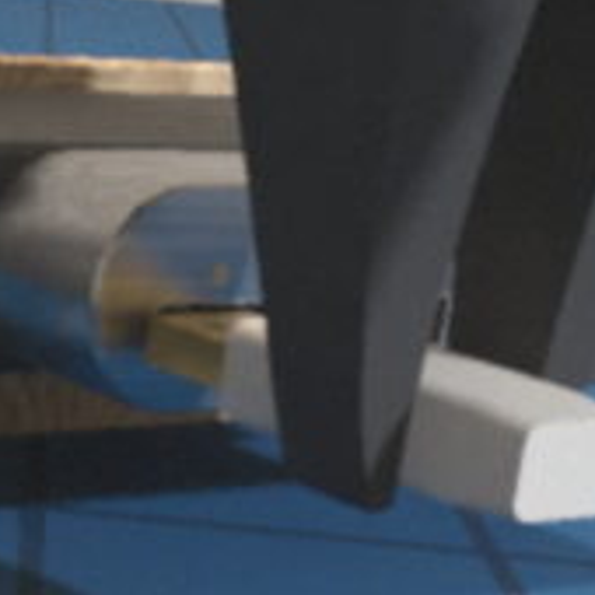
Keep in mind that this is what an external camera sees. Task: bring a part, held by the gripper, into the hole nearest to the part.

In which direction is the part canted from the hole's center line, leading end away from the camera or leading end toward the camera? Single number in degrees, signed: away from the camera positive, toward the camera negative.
1
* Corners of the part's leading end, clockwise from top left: (148, 314), (250, 311), (244, 359), (143, 363)
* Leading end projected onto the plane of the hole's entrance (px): (185, 332)
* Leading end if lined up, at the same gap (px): (222, 334)
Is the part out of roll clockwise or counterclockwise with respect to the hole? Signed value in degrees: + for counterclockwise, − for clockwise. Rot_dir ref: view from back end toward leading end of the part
0
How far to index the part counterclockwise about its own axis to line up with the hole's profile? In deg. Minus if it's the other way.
0
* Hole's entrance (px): (210, 330)
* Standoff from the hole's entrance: 2 mm
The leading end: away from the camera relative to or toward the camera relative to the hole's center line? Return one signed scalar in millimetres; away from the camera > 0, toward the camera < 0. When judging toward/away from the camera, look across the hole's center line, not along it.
-3
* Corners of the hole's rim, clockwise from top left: (162, 306), (263, 302), (256, 353), (155, 358)
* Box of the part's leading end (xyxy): [143, 311, 250, 363]
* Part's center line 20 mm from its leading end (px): (339, 386)
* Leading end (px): (197, 337)
